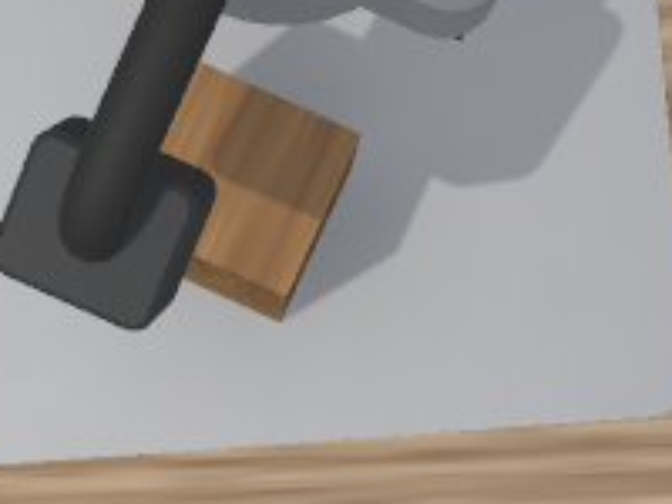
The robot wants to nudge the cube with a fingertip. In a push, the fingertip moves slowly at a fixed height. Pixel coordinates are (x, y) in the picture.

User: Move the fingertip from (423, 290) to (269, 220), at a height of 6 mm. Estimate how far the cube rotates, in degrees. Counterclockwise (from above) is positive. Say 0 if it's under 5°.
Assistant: 0
